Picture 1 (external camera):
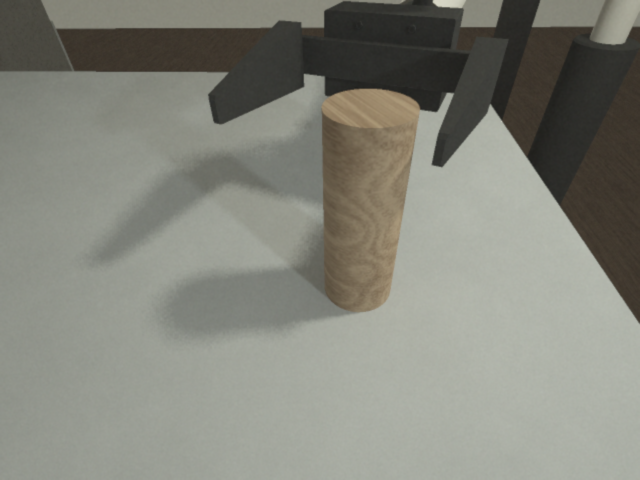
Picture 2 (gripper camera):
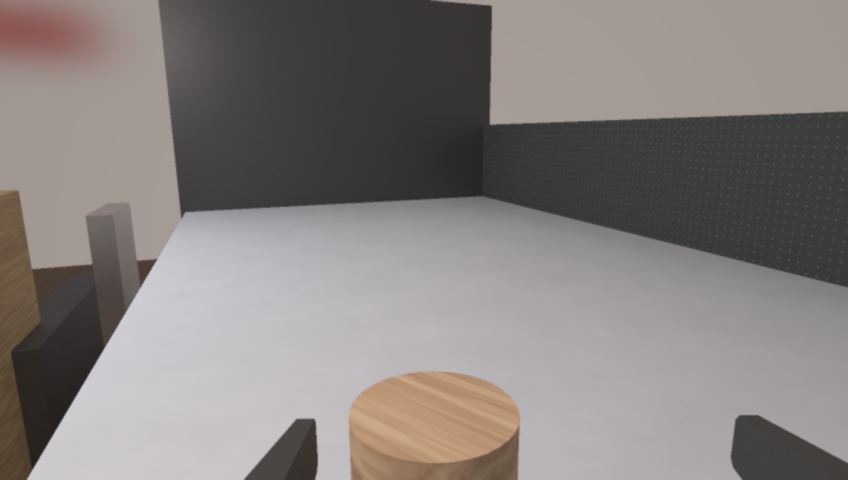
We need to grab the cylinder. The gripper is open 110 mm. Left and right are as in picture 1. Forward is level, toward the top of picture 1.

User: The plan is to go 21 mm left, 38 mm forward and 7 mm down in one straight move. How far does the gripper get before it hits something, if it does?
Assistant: About 13 mm
